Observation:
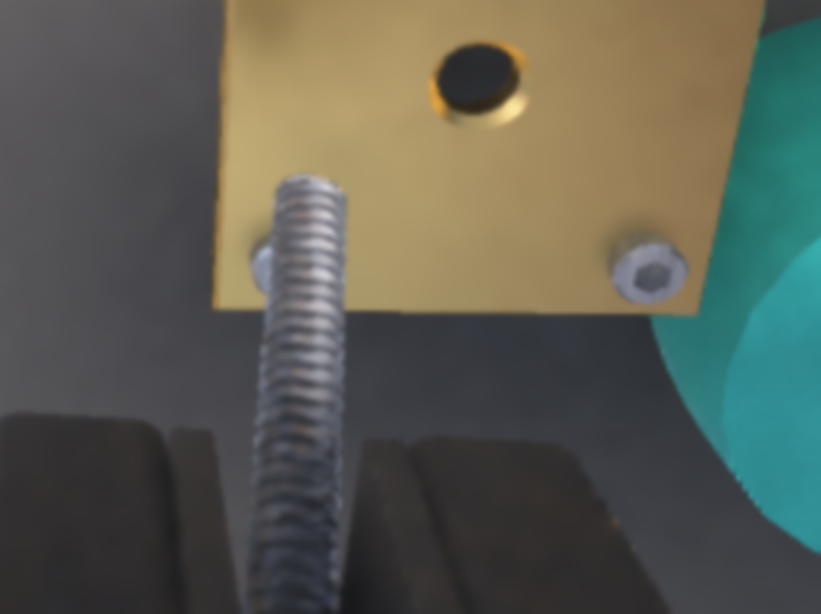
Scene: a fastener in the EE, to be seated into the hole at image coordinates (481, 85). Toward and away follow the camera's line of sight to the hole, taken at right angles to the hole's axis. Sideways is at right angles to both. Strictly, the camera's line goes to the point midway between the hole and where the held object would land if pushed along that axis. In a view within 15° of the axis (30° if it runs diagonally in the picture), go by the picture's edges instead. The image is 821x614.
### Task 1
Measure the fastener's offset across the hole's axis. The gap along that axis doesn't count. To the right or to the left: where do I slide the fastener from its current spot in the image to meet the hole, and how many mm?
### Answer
To the right, 14 mm

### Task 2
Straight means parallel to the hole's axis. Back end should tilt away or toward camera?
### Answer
toward

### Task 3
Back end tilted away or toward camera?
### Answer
away

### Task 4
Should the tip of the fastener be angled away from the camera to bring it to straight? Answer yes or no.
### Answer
yes

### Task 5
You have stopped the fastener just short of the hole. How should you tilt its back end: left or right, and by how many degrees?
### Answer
Right, 16°

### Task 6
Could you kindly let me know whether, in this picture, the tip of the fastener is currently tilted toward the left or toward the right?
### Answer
The tip is tilted toward the right.

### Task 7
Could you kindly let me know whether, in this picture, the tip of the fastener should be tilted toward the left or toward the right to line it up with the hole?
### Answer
The tip should be tilted toward the left.
